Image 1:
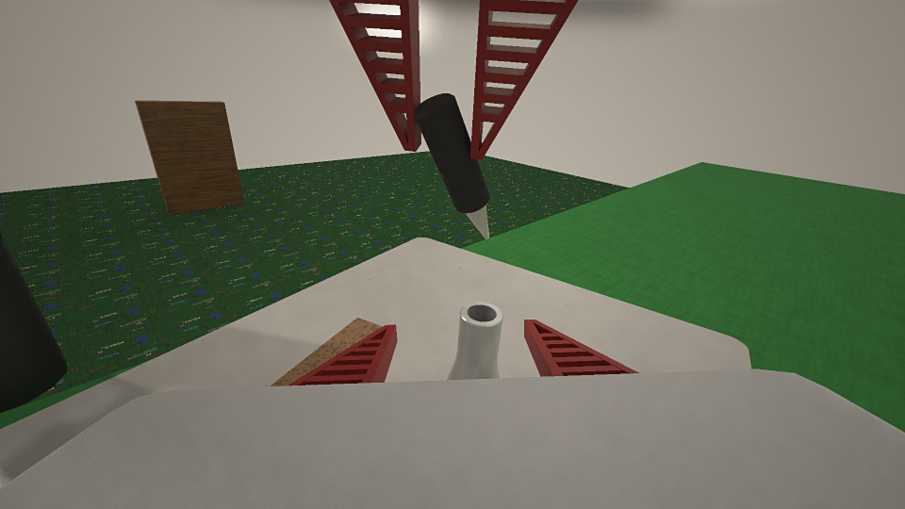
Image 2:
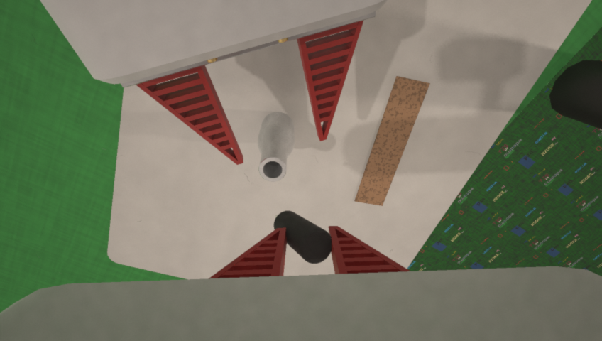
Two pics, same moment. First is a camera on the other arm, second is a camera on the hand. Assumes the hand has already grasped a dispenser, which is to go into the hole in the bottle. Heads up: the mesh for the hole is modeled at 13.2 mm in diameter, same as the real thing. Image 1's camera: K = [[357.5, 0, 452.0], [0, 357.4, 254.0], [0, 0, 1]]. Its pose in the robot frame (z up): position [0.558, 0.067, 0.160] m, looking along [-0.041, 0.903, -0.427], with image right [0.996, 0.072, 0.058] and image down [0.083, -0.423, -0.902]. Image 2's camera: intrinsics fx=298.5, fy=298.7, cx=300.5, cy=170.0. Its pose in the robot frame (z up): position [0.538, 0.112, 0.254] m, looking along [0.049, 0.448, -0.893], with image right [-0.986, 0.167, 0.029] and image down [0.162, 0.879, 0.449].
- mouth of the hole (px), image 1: (481, 313)
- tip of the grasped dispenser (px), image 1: (487, 237)
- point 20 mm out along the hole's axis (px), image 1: (486, 273)
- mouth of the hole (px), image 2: (272, 169)
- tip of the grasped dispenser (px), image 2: (276, 216)
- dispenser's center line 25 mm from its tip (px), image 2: (288, 225)
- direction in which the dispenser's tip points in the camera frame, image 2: [-0.35, -0.06, 0.94]
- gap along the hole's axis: 2.8 cm
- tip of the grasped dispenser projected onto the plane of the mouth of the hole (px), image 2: (278, 193)
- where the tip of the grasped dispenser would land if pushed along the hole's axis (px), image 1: (481, 290)
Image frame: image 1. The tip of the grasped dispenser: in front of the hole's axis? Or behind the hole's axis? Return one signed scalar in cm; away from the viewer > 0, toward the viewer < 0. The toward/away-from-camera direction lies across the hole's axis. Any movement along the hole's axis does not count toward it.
+1.9
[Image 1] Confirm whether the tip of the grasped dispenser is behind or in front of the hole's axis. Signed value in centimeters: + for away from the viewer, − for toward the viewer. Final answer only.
+1.9
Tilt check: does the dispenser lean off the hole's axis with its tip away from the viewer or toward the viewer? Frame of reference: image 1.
away
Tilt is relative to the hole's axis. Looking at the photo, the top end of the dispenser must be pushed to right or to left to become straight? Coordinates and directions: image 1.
right
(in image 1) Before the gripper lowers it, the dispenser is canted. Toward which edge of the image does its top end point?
Left
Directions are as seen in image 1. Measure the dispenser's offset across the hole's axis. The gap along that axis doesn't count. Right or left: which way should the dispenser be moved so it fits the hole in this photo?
right
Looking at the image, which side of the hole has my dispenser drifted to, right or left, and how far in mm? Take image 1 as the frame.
Left, 1 mm
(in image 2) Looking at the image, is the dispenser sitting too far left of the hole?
No
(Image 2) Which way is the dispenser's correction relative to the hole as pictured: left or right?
Left
